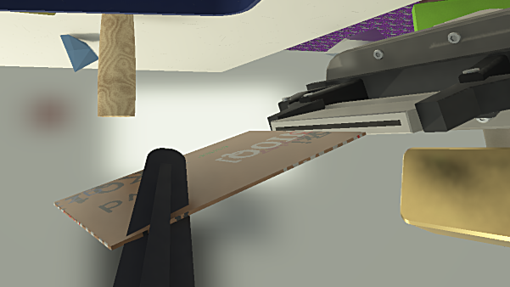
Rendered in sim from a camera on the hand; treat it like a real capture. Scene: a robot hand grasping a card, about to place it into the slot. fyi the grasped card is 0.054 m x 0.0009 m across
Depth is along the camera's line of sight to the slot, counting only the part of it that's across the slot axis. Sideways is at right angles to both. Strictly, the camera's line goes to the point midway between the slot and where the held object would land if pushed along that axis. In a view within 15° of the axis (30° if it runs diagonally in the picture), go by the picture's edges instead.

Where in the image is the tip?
x=298, y=132
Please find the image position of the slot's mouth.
x=327, y=126
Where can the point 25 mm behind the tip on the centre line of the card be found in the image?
x=247, y=152
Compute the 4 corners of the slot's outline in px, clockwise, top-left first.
x=276, y=127, x=398, y=119, x=399, y=125, x=277, y=131
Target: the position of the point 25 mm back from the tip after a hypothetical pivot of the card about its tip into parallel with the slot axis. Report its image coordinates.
x=246, y=145
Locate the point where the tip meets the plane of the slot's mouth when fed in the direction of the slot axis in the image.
x=320, y=126
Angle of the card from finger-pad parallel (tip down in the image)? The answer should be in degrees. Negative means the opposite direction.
-3
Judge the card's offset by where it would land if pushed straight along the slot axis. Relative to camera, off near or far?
Far
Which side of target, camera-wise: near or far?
Far.
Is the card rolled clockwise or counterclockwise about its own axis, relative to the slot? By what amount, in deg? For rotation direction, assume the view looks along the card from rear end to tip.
2° clockwise
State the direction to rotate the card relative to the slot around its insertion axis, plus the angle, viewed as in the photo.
counterclockwise, 2°
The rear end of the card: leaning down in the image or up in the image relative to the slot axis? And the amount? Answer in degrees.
5° down
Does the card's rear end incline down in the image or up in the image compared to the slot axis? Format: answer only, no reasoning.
Down
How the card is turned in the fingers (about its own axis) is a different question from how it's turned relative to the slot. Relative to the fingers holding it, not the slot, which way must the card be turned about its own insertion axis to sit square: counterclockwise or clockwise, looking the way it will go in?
Clockwise
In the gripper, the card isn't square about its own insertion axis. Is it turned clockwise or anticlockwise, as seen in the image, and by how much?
anticlockwise, 30°
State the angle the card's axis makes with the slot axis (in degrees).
5
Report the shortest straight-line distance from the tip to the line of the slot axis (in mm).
3.6
